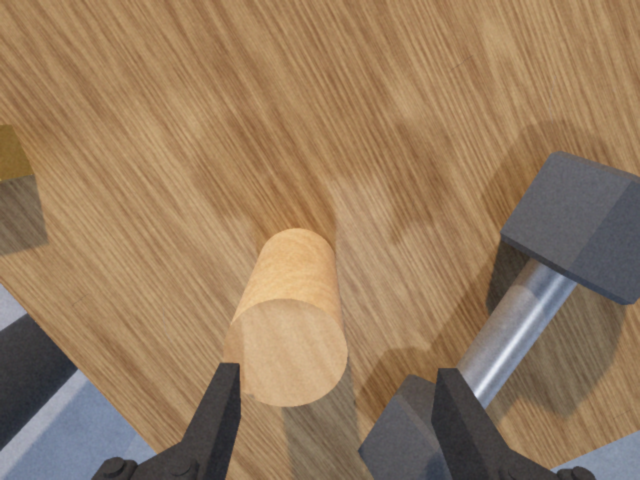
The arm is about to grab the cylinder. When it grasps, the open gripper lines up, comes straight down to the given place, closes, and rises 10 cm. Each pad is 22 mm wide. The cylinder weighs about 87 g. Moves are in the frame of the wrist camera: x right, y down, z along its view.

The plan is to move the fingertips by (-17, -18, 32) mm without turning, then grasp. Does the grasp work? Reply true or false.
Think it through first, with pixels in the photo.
Open fingertips: (214, 319) and (371, 323)
Their height above the table: 65 mm
Way in: clear.
The fingers overlap it by 26 mm from their tips.
Width at the pads: 44 mm
Once gripped, the pads press on it head-on.
Weight: about 87 g
Center of mass: (292, 300), 0 mm horizontally from the middle of where it's gripped
The pads can hold that.
Answer: true

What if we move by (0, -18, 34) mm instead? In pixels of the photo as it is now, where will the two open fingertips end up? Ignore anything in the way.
(256, 318) and (411, 322)

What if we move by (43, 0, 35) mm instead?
(356, 360) and (510, 364)
